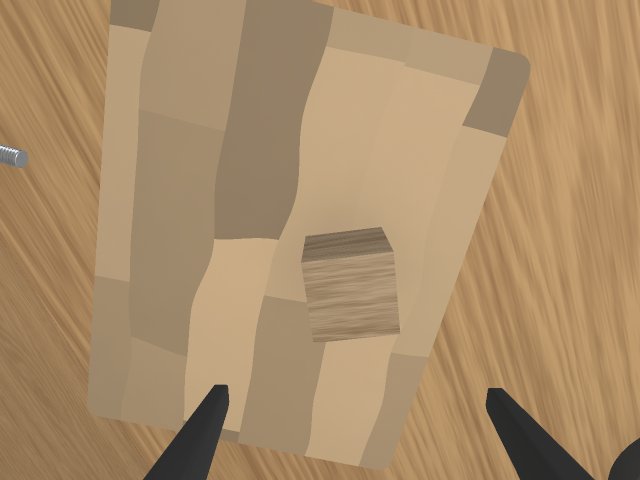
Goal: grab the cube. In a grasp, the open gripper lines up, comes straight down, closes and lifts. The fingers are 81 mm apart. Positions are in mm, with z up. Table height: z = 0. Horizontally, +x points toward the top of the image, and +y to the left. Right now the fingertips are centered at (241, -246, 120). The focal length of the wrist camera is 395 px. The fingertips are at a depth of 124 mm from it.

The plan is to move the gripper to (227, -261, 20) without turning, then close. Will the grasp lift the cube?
Yes.

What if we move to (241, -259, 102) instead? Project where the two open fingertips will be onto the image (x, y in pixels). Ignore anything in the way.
(276, 360) and (503, 363)

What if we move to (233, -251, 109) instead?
(253, 392) and (487, 394)

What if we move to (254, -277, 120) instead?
(328, 359) and (596, 362)

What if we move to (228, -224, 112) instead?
(172, 408) and (408, 411)

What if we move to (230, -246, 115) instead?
(234, 410) and (476, 413)

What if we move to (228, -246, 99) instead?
(244, 384) and (460, 386)
